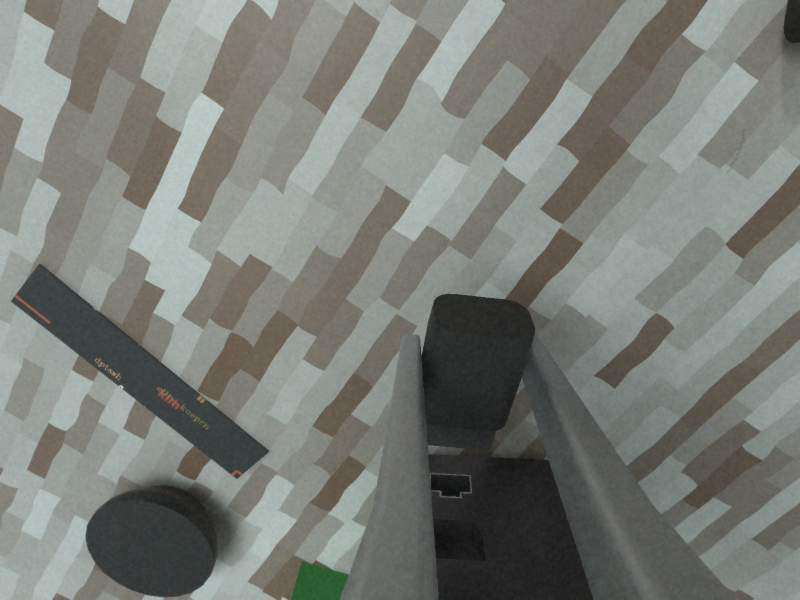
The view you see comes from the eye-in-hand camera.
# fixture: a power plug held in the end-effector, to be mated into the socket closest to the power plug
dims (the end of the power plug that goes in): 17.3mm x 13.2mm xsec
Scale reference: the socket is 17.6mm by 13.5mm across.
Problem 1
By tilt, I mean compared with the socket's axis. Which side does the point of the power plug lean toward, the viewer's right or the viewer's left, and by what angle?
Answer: The viewer's left, 8°
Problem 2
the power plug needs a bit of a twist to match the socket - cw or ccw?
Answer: cw
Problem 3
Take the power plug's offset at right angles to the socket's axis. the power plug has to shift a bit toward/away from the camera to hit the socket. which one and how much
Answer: toward, 6.0 mm
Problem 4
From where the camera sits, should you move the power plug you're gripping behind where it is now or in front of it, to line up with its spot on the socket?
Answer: In front
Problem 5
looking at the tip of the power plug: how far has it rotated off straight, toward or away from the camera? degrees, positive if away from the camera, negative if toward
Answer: +11°
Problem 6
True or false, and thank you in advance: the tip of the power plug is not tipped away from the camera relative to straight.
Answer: False
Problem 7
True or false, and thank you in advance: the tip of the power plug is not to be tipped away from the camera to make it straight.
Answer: True
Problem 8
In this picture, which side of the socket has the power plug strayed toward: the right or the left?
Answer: It has strayed toward the left.
